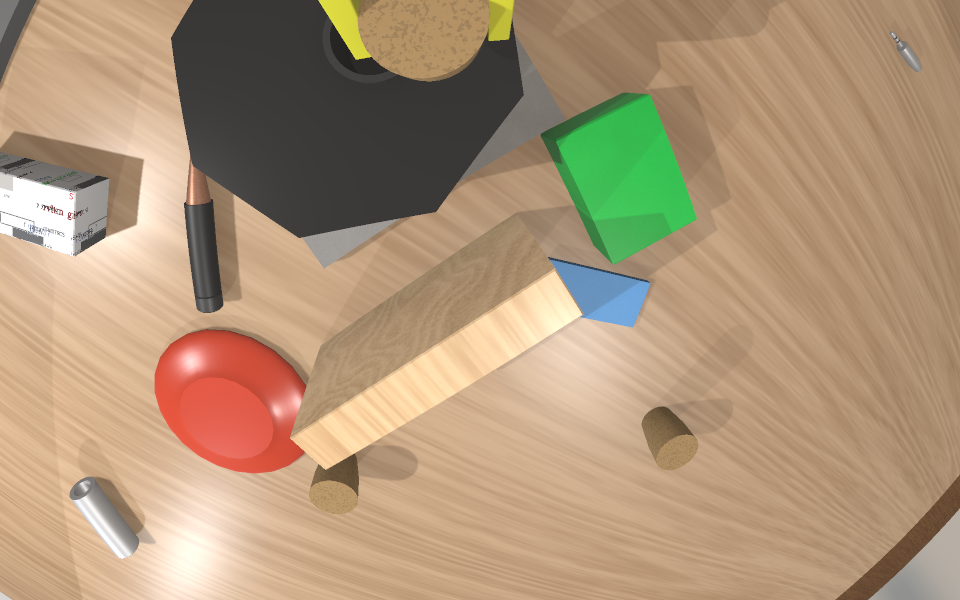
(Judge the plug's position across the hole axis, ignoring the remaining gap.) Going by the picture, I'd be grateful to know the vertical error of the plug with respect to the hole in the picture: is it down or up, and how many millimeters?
Down, 6.5 mm
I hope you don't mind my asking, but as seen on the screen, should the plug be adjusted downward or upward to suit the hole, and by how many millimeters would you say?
Upward, 6.5 mm
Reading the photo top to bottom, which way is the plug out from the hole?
Toward the bottom
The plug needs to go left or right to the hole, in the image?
Left
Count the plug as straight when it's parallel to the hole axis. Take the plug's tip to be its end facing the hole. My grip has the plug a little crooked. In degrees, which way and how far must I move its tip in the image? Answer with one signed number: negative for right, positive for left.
3°
